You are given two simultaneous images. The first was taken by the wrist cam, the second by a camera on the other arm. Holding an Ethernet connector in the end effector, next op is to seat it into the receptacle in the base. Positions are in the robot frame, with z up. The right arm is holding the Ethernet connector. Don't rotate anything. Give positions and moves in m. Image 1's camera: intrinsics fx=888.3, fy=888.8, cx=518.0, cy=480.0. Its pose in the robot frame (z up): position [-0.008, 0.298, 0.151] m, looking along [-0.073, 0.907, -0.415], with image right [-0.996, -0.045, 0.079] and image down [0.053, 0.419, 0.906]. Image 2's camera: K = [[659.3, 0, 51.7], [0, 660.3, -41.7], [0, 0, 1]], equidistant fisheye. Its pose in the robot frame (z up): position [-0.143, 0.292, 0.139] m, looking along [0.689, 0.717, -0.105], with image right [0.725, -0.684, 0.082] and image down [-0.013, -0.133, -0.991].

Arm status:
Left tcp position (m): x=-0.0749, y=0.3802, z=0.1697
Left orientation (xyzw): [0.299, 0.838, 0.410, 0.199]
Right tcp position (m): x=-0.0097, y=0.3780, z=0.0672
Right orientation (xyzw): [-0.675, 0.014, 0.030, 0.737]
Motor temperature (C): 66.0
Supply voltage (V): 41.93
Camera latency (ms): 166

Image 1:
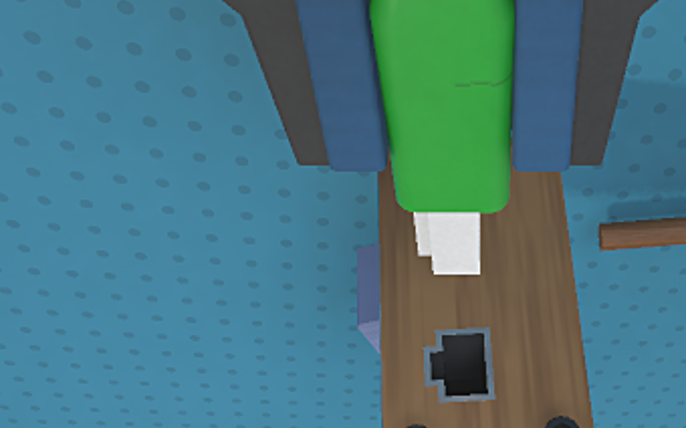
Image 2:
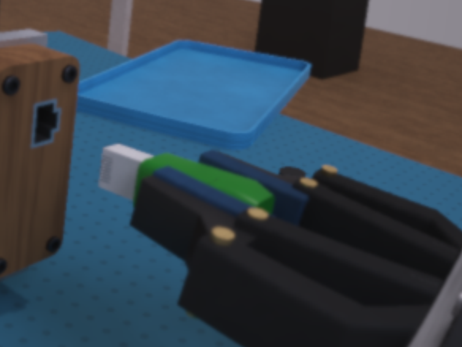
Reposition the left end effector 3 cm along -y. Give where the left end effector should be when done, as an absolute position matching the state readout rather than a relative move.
x=-0.0749, y=0.3502, z=0.1697
